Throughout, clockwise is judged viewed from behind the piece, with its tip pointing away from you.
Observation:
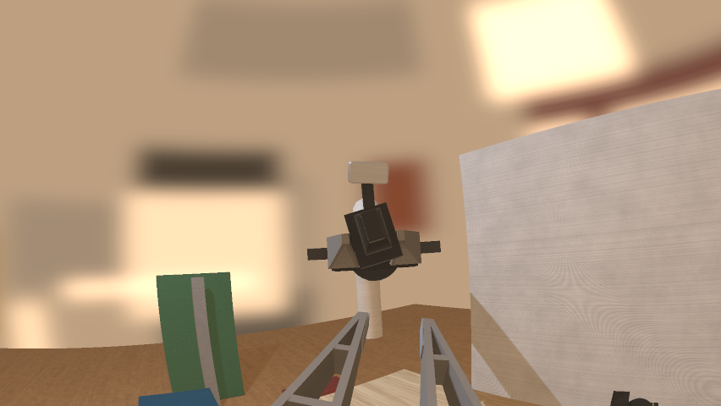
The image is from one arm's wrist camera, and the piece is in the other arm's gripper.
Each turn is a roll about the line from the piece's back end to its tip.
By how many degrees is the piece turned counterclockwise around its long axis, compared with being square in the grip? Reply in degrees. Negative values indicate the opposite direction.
-14

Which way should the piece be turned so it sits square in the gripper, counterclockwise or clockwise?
Counterclockwise
